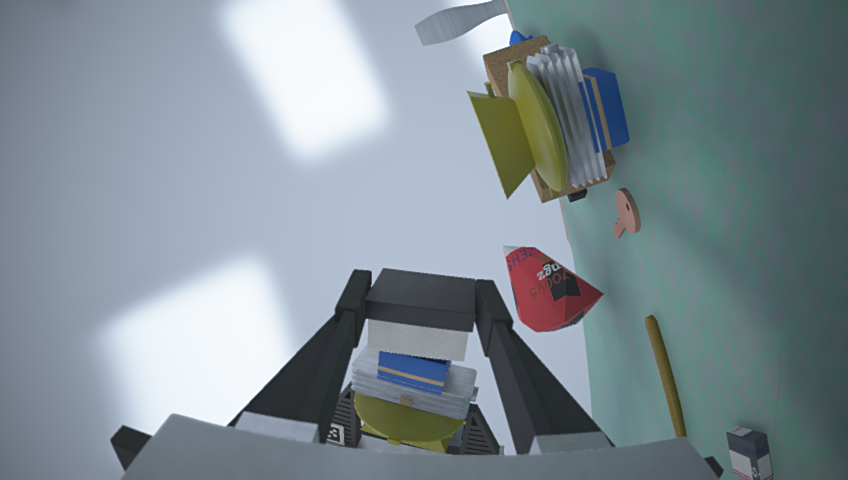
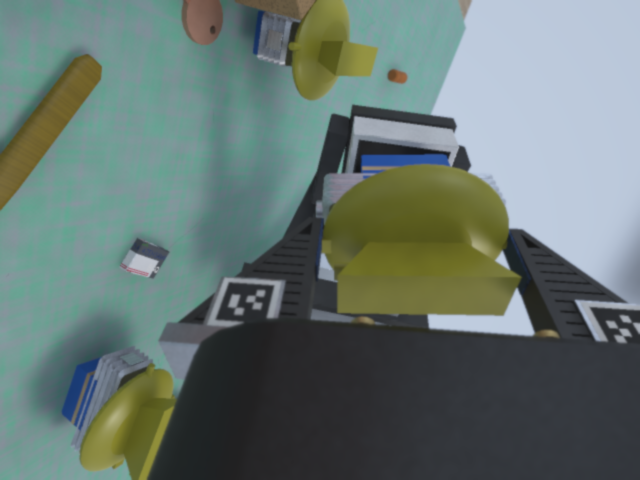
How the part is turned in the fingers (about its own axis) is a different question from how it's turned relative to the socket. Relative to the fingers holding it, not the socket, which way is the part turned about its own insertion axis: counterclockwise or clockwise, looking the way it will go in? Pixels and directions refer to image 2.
Counterclockwise
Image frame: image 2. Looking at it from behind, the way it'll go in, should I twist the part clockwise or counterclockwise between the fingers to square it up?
clockwise
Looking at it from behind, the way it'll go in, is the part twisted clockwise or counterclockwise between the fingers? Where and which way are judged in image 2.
counterclockwise
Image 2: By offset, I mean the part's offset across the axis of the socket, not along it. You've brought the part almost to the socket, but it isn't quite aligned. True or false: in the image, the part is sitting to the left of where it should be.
False
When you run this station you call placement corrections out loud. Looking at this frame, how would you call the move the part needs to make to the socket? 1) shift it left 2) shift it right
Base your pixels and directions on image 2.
1
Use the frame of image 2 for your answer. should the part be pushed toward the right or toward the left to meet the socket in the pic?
toward the left
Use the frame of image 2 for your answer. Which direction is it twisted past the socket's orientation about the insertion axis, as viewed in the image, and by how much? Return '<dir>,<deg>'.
counterclockwise,7
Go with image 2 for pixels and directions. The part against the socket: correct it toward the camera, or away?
away
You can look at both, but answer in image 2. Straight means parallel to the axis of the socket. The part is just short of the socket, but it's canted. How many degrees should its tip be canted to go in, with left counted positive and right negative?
-2°
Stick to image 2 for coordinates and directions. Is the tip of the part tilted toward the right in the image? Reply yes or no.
no
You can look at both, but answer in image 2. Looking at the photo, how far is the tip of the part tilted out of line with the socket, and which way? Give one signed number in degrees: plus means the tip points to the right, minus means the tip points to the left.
-2°
